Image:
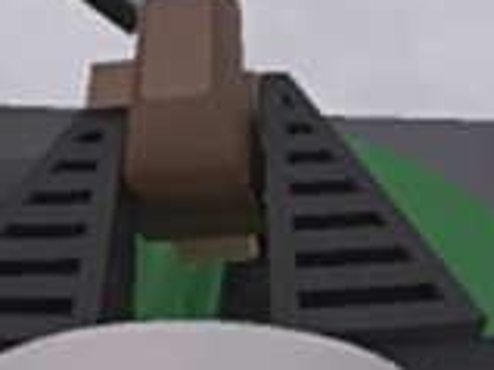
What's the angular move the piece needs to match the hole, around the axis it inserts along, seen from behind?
7 degrees clockwise
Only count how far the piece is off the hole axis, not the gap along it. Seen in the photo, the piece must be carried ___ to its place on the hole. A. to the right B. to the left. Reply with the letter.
A
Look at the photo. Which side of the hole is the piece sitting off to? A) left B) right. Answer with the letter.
A
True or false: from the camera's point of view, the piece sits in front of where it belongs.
False
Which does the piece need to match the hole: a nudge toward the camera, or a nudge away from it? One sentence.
It needs a nudge toward the camera.
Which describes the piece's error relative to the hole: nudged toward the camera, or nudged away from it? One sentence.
It's nudged away from the camera.
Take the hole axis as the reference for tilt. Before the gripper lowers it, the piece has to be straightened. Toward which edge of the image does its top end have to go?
Right
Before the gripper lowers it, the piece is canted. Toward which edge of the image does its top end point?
Left
